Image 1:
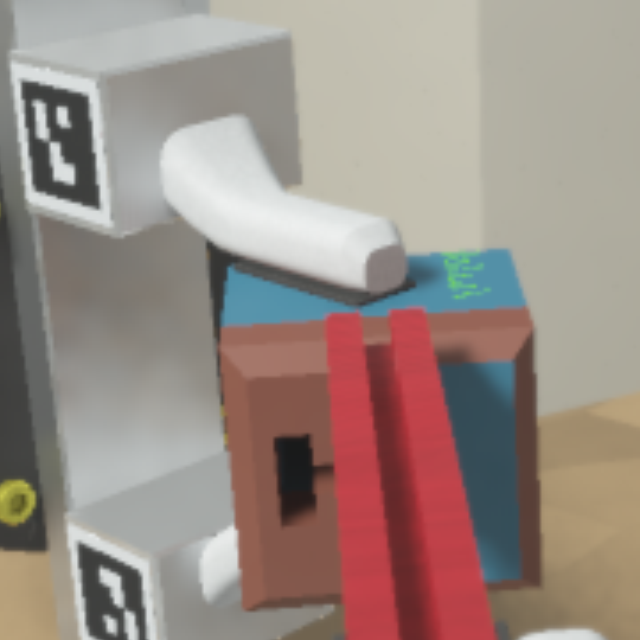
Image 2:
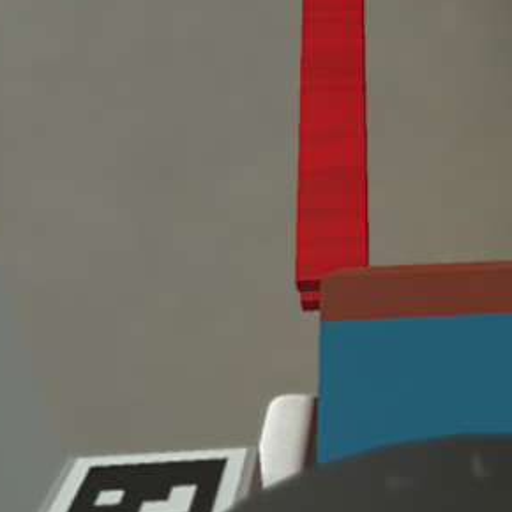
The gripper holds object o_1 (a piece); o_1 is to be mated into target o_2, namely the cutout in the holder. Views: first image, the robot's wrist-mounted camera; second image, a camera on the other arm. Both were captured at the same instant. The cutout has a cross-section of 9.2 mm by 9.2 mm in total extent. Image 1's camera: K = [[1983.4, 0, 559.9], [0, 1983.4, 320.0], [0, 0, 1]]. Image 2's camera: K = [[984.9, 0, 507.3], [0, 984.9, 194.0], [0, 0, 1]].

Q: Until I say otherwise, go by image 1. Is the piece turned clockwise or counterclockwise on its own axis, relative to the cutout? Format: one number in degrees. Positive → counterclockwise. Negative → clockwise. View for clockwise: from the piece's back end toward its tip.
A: 0
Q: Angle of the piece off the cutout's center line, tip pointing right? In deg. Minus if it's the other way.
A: -1
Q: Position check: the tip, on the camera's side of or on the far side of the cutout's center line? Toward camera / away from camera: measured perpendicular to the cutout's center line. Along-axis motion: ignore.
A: Camera's side
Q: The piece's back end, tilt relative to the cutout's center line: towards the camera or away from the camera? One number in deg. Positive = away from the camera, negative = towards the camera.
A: 0
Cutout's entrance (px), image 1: (326, 478)
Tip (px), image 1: (377, 357)
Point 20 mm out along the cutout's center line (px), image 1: (329, 576)
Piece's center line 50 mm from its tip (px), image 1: (412, 615)
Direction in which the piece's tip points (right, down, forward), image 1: [-0.13, -0.32, 0.94]
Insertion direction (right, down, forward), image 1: [-0.12, -0.33, 0.94]
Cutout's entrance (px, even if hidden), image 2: (431, 288)
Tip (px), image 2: (333, 294)
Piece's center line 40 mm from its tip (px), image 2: (334, 56)
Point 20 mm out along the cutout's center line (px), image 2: (425, 155)
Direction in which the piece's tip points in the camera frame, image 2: [0.09, 0.84, -0.53]
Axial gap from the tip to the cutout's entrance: 2.4 mm
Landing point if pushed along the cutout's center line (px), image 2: (333, 311)
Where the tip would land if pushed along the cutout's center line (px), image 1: (376, 348)
